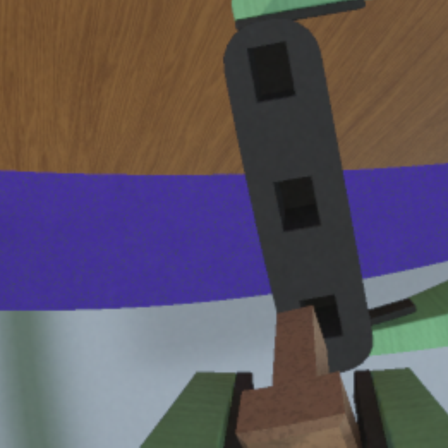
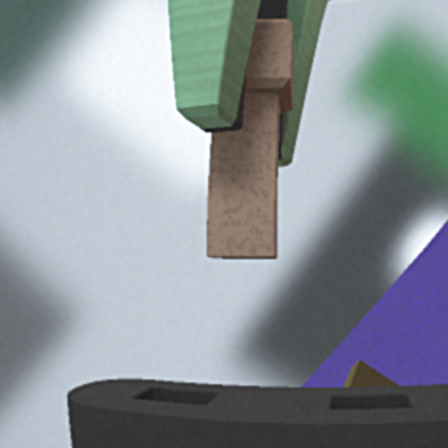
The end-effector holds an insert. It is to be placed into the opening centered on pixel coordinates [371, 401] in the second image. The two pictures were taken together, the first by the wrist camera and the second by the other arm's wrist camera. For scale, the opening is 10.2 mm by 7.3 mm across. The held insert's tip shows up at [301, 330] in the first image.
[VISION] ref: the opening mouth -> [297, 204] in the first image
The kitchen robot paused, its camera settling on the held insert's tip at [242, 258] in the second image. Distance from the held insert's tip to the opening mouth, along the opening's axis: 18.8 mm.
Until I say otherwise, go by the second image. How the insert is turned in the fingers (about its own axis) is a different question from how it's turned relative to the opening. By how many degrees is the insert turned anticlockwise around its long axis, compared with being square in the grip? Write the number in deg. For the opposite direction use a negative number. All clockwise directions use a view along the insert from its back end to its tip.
14.7

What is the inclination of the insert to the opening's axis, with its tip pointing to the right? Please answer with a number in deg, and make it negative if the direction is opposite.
0.0

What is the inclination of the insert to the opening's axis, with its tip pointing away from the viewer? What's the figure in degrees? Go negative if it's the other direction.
0.0

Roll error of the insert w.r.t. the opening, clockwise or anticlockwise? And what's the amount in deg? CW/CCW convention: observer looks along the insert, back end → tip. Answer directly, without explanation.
Anticlockwise, 4.8°

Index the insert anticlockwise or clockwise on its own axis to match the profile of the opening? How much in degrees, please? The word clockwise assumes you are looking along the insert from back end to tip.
Clockwise, 4.8°

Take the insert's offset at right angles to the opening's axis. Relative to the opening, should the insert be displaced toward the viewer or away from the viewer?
Toward the viewer

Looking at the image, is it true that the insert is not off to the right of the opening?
Yes

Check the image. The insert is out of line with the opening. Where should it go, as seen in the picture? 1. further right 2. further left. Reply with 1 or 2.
1
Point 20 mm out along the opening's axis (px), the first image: [297, 241]
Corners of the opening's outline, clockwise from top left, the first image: [273, 182], [311, 175], [320, 225], [283, 231]
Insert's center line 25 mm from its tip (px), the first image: [304, 425]
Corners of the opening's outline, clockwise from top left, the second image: [332, 395], [407, 393], [414, 407], [330, 409]
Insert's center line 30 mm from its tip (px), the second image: [250, 52]
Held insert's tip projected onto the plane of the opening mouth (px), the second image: [245, 395]
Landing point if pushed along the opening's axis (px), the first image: [300, 283]

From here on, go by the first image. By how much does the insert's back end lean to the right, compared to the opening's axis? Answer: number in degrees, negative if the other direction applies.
0.0

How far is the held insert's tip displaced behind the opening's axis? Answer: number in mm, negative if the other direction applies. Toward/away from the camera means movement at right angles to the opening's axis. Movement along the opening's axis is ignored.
17.1

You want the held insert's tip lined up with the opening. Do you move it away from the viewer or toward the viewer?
Toward
